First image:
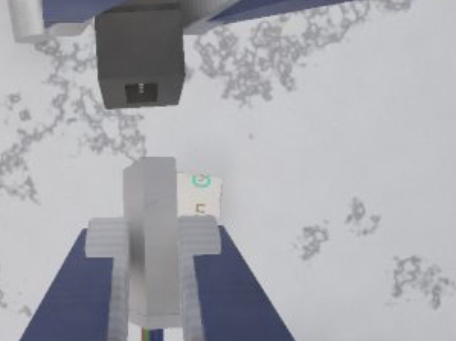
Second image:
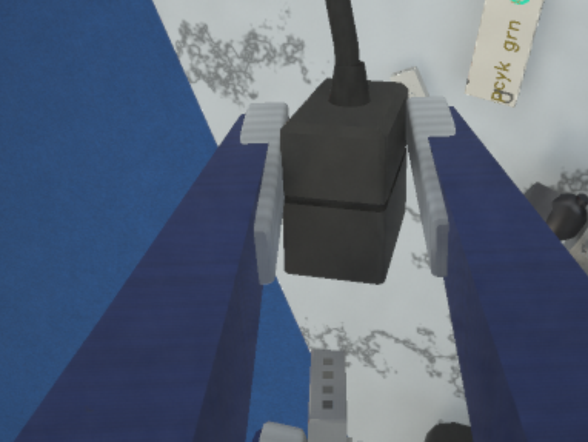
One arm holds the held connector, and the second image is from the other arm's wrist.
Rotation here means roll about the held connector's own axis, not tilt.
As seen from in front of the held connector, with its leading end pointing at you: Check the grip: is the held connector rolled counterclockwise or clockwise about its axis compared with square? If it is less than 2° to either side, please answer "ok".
counterclockwise
